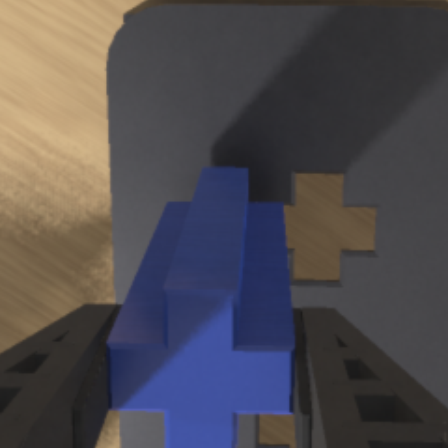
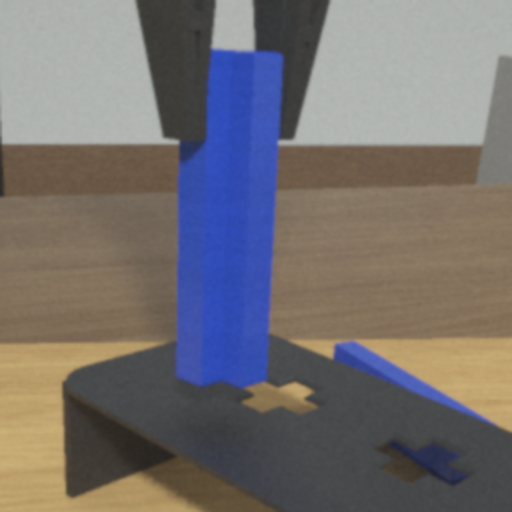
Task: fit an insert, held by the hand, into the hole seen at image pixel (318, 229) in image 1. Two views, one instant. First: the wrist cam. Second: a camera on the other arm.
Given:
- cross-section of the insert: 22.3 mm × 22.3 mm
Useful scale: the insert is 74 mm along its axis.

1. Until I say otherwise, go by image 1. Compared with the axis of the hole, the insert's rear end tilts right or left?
Right

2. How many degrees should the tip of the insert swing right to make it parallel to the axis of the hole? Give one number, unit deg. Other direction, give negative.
+2

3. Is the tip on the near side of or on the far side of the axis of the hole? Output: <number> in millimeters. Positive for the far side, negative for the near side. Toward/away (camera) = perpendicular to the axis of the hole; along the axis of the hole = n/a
-2.4

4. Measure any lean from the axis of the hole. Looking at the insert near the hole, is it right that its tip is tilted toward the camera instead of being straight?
No

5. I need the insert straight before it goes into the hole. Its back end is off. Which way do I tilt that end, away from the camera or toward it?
Away from the camera.
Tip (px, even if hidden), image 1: (225,223)
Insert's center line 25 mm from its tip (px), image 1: (219,260)
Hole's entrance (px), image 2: (279,392)
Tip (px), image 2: (221,374)
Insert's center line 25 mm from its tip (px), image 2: (224,274)
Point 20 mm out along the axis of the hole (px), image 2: (285,321)
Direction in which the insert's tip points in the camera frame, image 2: [-0.06, 0.92, 0.38]
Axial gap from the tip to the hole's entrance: 8.5 mm
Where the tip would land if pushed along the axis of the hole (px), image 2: (220,405)
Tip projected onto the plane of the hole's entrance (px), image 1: (228,209)
